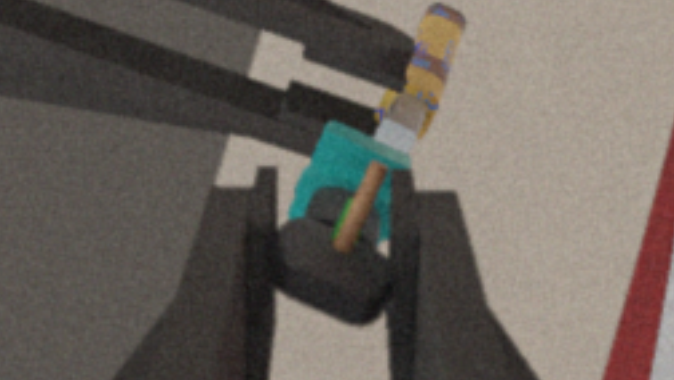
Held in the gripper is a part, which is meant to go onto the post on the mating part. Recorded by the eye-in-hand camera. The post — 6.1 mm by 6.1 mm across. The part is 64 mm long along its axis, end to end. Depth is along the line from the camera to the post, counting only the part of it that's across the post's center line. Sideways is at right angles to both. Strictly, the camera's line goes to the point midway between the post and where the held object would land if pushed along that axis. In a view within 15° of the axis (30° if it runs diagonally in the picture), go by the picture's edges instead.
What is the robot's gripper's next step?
Swing the part's rear end 2° to the left and 9° further from the camera, pivoting on its leading end. Shift the part 3 mm to the right. Then slide it straight on.
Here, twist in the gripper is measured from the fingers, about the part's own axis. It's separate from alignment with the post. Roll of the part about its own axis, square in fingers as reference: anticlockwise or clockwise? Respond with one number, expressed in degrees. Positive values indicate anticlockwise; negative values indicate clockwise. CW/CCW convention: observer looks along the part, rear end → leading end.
-23
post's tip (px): (393, 142)
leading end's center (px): (352, 179)
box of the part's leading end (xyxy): [291, 118, 414, 239]
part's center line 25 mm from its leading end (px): (344, 214)
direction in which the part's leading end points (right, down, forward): [0.08, -0.08, 0.99]
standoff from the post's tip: 26 mm
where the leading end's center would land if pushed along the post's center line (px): (375, 132)
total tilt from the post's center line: 9°
